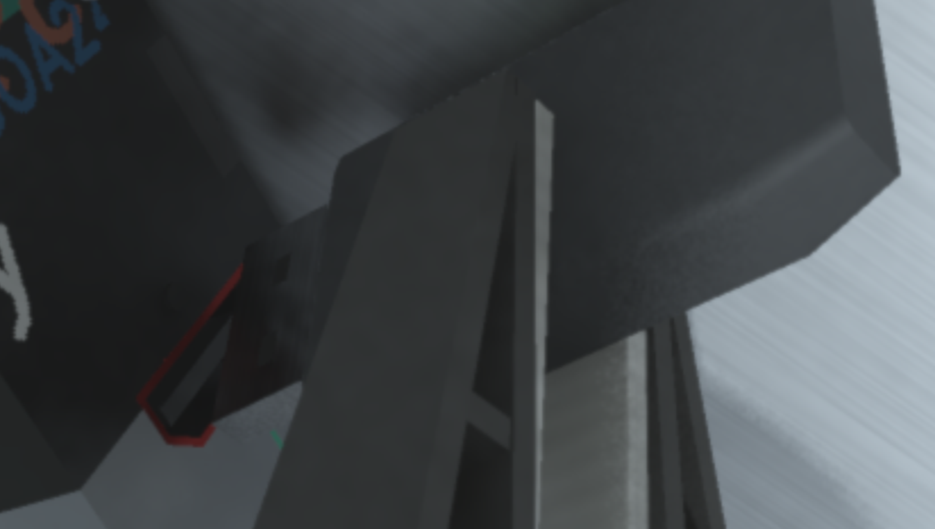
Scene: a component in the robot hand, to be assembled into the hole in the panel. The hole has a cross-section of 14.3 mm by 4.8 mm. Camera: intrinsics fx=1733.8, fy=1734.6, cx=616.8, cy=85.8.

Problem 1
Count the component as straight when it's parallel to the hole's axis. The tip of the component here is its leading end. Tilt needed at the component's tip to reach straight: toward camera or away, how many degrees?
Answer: Toward, 3°

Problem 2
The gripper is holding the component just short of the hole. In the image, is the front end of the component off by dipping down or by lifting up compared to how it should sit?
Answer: down

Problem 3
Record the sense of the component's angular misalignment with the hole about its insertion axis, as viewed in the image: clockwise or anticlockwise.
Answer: anticlockwise

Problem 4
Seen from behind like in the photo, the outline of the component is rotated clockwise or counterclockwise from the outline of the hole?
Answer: counterclockwise
